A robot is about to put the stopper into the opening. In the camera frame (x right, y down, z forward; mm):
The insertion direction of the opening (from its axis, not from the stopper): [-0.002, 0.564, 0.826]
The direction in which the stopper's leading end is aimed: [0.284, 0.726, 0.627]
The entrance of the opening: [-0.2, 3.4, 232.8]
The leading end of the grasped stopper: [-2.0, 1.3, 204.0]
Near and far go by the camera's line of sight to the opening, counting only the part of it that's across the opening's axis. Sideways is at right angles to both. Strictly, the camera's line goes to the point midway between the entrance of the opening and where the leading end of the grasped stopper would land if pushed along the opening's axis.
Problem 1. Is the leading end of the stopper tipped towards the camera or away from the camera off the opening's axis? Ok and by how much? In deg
15 degrees towards

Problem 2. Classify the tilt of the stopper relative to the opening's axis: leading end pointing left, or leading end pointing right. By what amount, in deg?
17 degrees right

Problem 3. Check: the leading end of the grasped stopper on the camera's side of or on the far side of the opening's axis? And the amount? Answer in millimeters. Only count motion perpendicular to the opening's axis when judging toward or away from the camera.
14.5 mm to the camera's side
